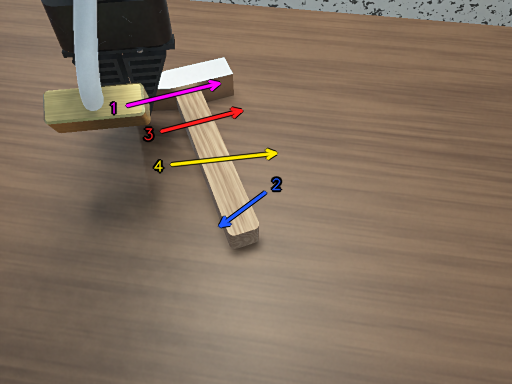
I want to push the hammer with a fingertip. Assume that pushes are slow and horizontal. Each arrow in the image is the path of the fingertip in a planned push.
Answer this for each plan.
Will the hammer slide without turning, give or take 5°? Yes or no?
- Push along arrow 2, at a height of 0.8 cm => No
